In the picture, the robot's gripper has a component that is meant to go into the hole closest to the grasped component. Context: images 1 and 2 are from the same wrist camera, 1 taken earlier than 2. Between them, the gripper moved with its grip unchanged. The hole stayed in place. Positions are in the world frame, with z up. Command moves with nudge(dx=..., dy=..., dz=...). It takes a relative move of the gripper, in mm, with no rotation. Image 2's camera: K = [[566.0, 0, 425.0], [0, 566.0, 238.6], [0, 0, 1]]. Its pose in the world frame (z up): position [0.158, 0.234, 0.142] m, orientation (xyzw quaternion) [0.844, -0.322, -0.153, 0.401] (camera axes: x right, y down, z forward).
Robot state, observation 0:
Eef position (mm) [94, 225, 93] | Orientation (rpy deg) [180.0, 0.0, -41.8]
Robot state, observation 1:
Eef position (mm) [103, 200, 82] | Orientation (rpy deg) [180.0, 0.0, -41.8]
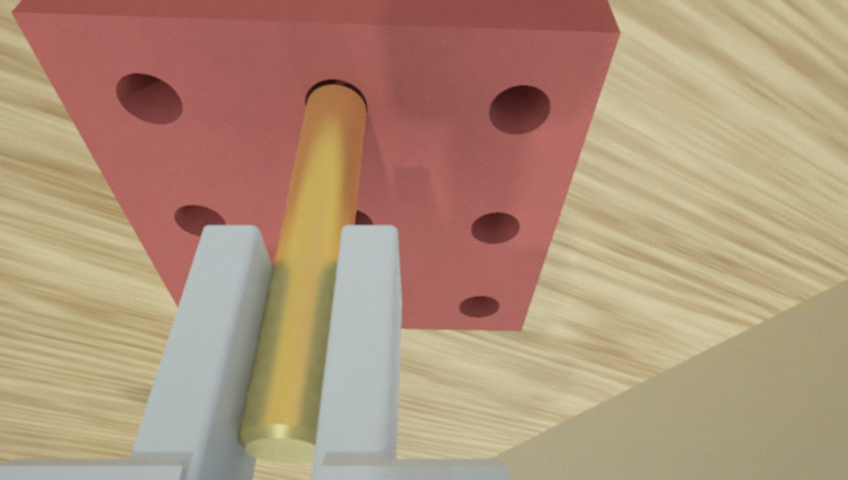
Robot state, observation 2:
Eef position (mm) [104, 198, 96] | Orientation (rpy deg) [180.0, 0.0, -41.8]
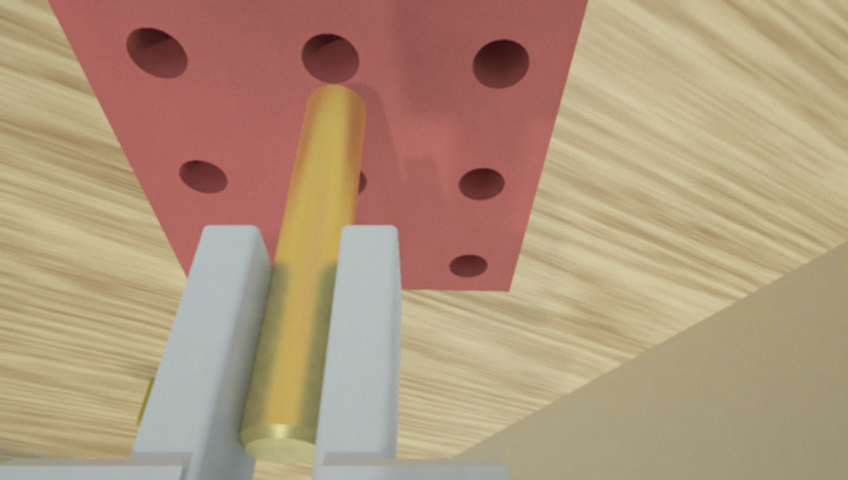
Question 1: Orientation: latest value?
[180.0, 0.0, -41.8]

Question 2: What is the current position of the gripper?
[104, 198, 96]

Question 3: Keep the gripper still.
nudge(dx=0, dy=0, dz=0)
